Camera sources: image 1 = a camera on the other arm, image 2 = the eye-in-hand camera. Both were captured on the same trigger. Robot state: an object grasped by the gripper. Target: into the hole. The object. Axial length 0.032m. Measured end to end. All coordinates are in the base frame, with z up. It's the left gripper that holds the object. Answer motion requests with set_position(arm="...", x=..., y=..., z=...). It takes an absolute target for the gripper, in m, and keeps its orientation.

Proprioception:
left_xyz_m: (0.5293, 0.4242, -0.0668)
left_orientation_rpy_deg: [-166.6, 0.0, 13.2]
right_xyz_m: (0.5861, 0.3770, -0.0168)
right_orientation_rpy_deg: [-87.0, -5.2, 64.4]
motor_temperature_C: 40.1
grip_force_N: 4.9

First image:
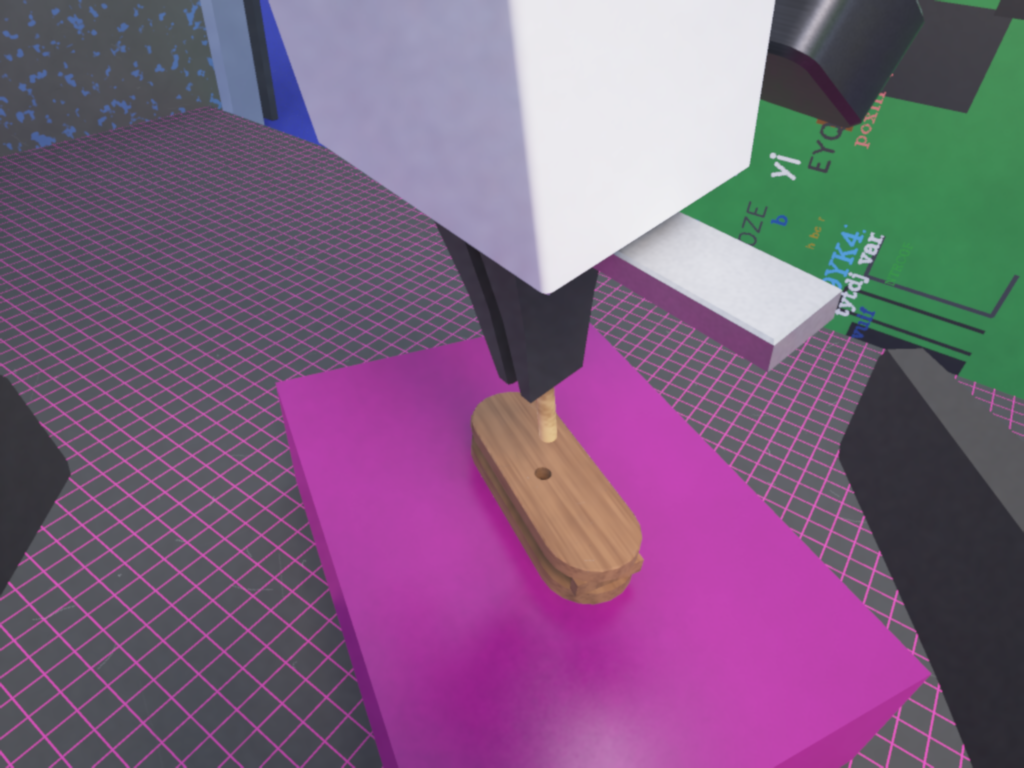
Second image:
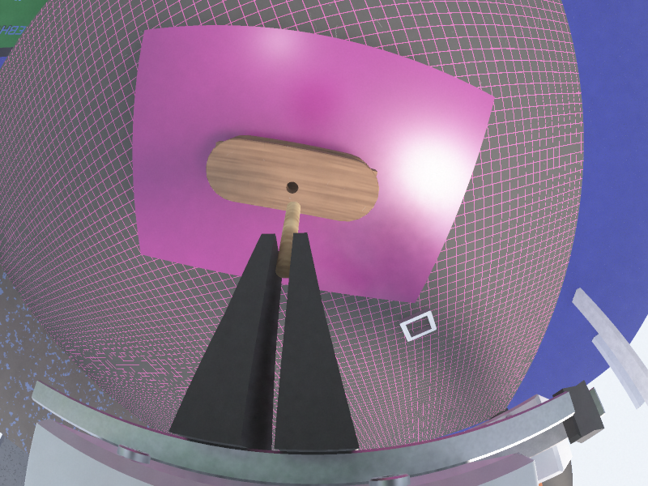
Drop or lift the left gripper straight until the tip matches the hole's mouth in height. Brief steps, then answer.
Now at (0.5293, 0.4242, -0.0668)
Move by (0.0000, 0.0000, -0.0179)
x: 0.5293 + 0.0000 = 0.5293
y: 0.4242 + 0.0000 = 0.4242
z: -0.0668 - 0.0179 = -0.0847
=> set_position(arm="left", x=0.5293, y=0.4242, z=-0.0847)
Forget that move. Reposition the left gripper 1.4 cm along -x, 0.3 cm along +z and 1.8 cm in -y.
set_position(arm="left", x=0.5153, y=0.4062, z=-0.0638)
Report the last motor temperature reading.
40.1 C
